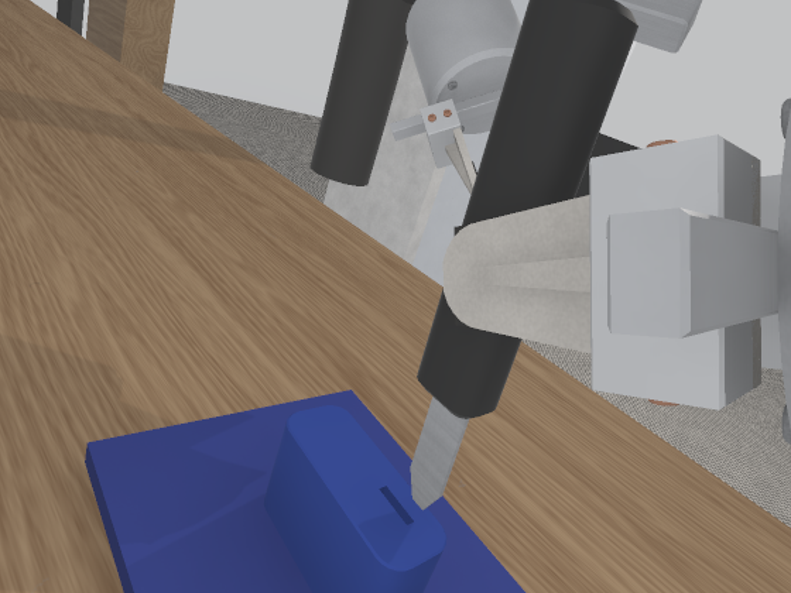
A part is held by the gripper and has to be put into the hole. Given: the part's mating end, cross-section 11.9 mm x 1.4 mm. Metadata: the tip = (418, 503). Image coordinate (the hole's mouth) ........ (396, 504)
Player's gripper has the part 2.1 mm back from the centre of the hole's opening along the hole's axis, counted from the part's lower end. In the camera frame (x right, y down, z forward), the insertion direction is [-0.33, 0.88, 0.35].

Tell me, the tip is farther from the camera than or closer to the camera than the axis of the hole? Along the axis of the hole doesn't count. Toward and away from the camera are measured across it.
farther
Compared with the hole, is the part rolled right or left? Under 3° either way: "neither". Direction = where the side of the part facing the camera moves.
neither
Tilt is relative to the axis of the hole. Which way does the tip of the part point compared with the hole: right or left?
Right
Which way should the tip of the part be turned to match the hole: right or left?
Left
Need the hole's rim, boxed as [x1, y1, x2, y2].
[378, 485, 414, 525]
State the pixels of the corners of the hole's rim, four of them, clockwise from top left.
(378, 488), (386, 485), (414, 521), (406, 525)
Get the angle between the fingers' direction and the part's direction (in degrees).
64°
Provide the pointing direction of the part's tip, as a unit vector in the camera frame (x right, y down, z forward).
[-0.27, 0.90, 0.35]
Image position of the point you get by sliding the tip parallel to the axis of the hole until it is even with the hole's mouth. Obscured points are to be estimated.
(415, 509)
